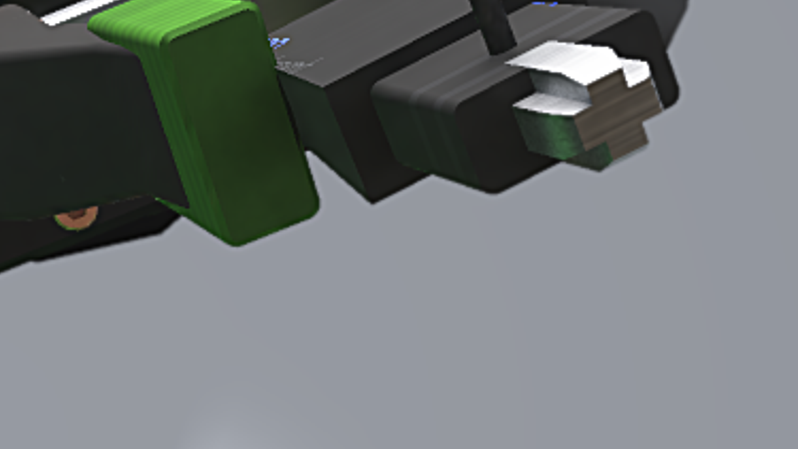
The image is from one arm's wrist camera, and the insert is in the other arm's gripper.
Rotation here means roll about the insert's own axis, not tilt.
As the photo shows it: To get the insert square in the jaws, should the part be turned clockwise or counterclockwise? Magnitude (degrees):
Clockwise, 5.3 degrees
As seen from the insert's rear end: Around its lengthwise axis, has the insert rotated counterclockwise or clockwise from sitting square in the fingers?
Clockwise
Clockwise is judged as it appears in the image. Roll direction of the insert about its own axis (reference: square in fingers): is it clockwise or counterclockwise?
Counterclockwise
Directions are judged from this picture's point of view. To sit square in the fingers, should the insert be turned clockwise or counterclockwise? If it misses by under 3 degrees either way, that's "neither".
Clockwise
